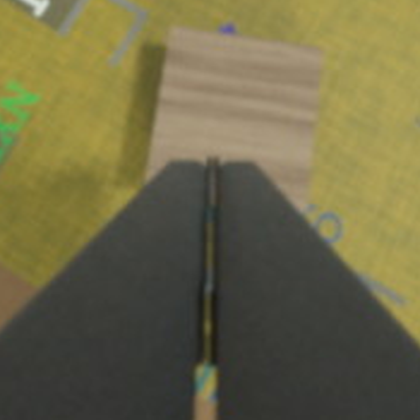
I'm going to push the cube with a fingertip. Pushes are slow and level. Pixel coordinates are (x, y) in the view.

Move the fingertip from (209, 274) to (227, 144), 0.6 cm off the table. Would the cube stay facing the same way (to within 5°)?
Yes
